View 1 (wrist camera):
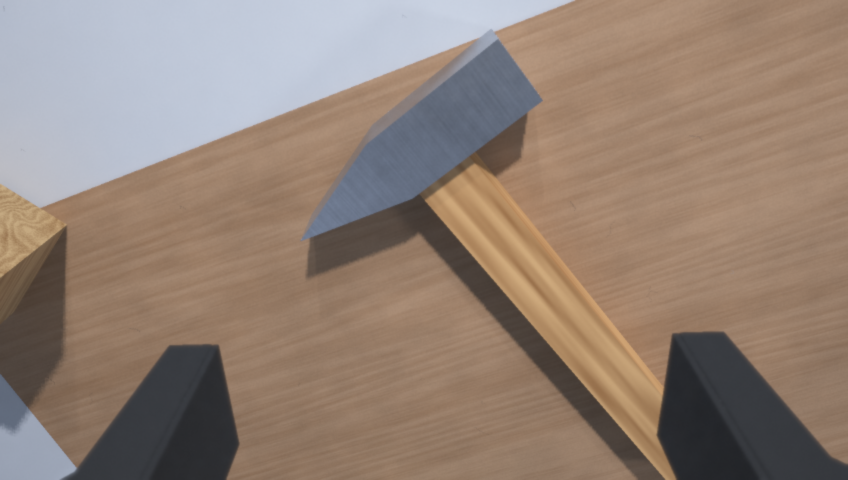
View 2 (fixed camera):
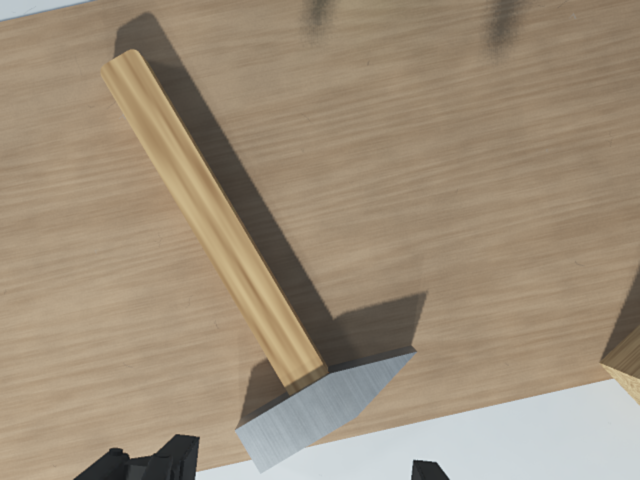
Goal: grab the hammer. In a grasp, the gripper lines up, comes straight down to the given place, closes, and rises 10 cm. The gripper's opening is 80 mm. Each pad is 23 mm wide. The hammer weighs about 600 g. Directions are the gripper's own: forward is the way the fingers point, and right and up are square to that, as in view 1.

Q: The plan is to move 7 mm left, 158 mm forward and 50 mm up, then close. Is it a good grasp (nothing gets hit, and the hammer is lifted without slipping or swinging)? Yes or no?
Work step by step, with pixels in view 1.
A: Open fingertips: (309, 15) and (523, 7)
Their height above the table: 11 mm
Way in: clear.
The fingers overlap it by 17 mm from their tips.
They only catch its edge, so the first finger pushes it aside.
Answer: No

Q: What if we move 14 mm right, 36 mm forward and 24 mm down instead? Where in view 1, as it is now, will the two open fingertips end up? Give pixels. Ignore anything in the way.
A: (342, 379) and (662, 372)

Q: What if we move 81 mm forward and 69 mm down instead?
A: (329, 405) and (561, 399)

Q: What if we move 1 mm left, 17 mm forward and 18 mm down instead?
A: (260, 411) and (623, 403)

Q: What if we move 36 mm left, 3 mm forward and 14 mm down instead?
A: (67, 447) and (466, 438)

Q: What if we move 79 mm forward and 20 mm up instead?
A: (297, 160) and (580, 151)
